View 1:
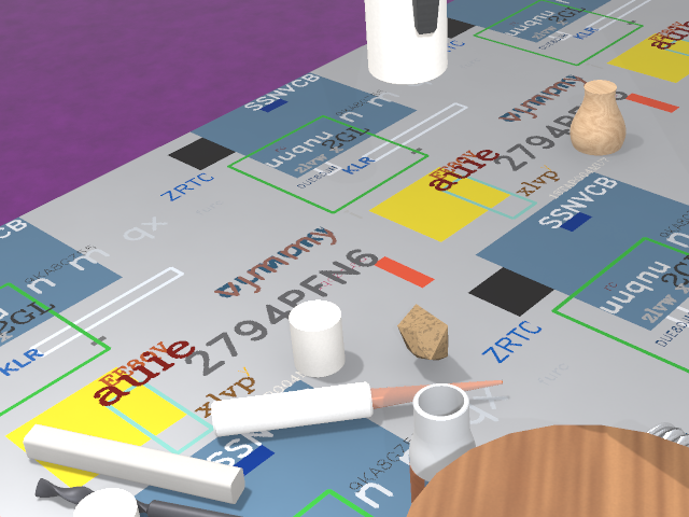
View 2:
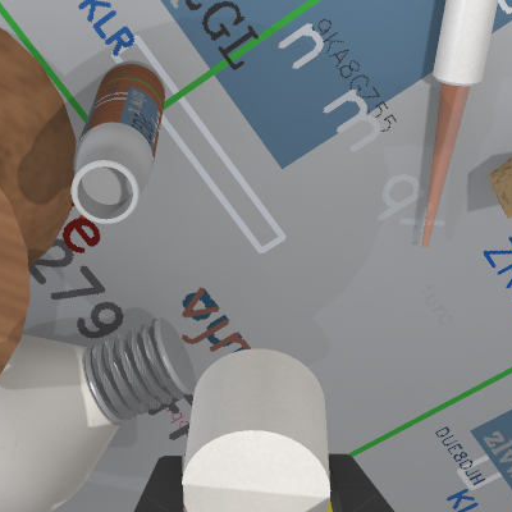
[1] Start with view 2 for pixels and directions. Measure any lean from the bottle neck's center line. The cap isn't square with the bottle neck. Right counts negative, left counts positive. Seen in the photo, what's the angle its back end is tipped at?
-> 2°

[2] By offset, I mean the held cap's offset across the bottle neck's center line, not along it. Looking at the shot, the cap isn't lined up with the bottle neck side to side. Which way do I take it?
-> Left
